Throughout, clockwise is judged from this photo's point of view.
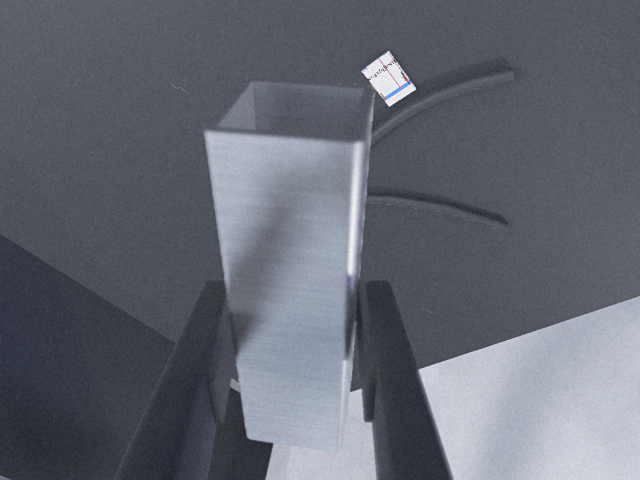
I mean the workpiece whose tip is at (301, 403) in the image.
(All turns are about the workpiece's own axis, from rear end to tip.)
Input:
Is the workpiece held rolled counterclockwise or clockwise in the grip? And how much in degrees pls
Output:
Clockwise, 9 deg
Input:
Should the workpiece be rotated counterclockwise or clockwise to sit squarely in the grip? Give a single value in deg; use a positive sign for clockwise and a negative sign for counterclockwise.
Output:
-9
